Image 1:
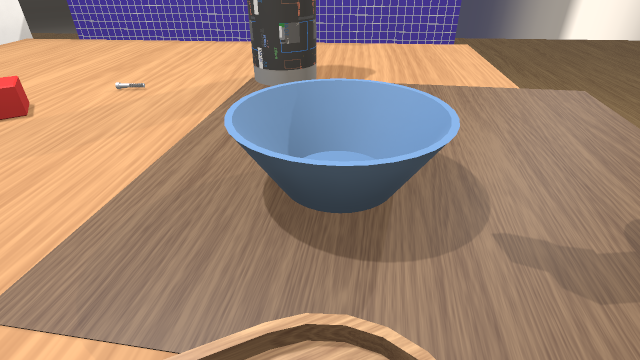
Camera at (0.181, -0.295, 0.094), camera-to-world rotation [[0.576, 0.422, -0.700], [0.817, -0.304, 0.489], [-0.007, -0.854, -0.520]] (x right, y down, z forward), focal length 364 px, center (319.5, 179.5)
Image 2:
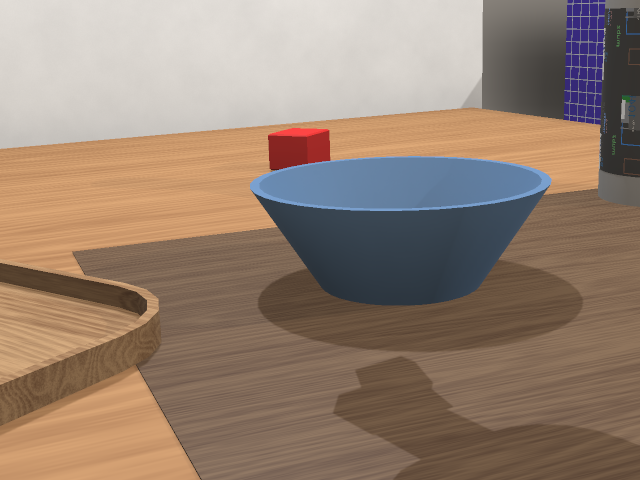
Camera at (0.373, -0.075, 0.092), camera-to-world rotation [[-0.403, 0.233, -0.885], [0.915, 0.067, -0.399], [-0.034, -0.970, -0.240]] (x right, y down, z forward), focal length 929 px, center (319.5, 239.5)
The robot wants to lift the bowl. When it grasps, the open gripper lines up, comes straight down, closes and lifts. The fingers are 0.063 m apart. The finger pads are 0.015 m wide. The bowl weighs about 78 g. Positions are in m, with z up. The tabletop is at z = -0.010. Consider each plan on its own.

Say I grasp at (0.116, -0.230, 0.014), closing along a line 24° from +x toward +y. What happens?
The fingers miss it, and close on air.

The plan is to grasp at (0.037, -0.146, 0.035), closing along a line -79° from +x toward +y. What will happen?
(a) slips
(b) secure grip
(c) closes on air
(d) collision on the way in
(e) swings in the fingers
c
